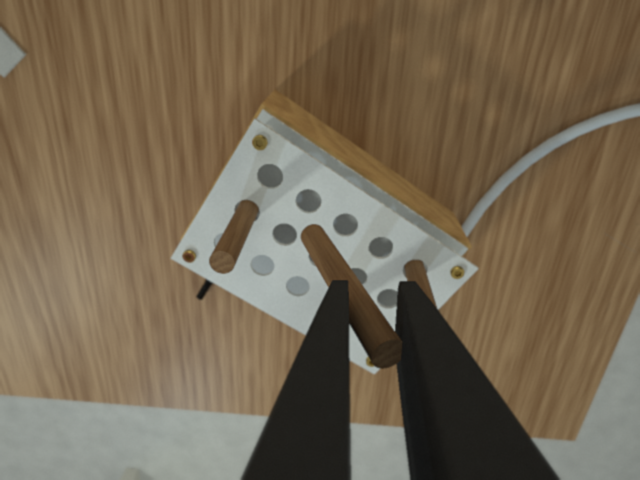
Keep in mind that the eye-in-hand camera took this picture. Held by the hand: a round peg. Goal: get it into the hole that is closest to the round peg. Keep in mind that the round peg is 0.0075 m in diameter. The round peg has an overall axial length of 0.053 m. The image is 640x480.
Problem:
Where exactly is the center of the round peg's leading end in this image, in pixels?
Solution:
x=312, y=235
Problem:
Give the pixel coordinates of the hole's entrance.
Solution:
x=308, y=201
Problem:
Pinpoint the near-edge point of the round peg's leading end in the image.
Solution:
x=314, y=223
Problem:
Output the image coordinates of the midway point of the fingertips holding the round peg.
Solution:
x=371, y=312
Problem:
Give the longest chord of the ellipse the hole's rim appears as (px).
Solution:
26 px
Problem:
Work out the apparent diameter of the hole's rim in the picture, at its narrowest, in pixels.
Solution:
24 px
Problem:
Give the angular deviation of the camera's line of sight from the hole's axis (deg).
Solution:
22.1°
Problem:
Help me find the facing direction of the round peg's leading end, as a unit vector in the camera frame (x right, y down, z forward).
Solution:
[-0.30, -0.46, 0.84]
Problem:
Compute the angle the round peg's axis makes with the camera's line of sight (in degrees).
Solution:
32.2°
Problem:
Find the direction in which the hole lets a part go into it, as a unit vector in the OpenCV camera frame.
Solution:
[0.05, -0.45, 0.89]
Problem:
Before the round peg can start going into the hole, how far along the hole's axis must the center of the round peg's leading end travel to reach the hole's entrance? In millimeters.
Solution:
28 mm
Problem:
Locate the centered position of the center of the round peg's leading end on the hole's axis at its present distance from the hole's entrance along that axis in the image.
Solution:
x=301, y=236
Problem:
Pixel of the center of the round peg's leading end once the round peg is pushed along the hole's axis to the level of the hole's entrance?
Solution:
x=317, y=200
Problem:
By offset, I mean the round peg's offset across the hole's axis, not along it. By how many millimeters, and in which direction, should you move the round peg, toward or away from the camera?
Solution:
1 mm away from the camera
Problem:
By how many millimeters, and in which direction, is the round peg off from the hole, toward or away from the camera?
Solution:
1 mm toward the camera
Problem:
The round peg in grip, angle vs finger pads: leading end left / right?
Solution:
Left
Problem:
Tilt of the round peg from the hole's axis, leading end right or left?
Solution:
Left
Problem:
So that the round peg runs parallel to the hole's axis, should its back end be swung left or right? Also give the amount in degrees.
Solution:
Left, 20.5°
